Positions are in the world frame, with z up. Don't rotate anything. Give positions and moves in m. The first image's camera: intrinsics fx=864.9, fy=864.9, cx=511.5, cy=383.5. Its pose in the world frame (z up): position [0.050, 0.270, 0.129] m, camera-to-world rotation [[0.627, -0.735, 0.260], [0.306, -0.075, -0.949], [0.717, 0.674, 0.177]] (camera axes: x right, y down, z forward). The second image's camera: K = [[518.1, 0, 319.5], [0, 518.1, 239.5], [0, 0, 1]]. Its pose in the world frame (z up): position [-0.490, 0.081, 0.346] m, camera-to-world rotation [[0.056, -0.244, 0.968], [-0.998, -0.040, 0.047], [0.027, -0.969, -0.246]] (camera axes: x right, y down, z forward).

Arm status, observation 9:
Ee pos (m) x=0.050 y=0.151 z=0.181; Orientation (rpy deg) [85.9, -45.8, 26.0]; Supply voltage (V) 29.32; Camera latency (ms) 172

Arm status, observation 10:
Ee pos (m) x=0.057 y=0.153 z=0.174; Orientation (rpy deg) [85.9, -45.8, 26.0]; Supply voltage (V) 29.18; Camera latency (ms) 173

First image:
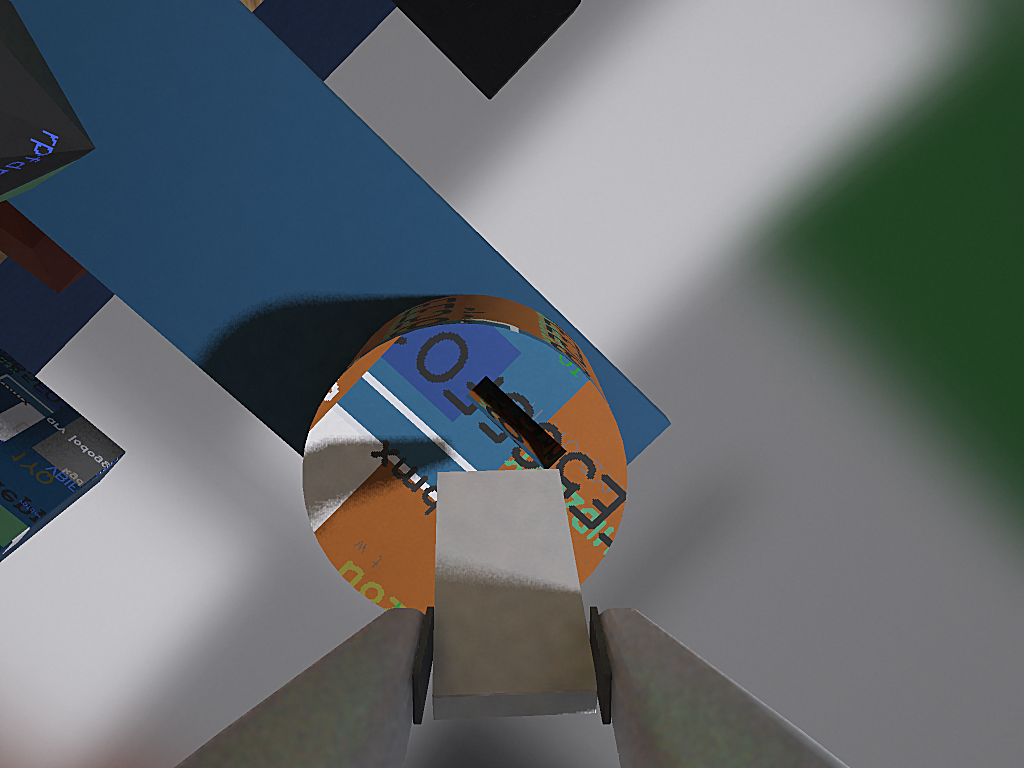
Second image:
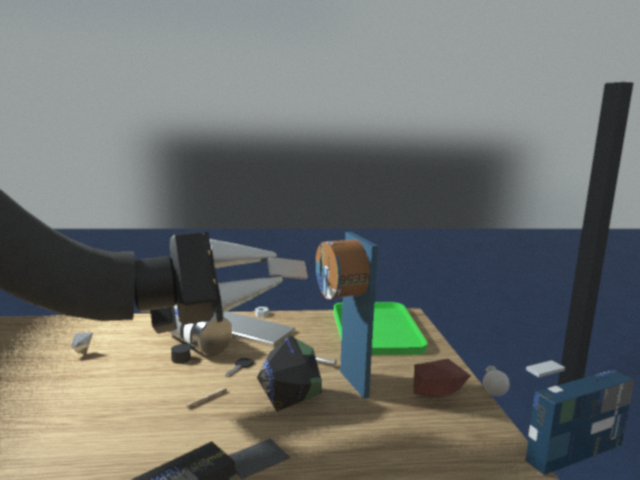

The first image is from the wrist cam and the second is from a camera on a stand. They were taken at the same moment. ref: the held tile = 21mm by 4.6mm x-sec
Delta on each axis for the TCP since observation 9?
x=0.007 y=0.002 z=-0.007

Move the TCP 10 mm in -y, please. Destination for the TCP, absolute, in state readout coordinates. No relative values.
x=0.057 y=0.143 z=0.174

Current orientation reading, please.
[85.9, -45.8, 26.0]
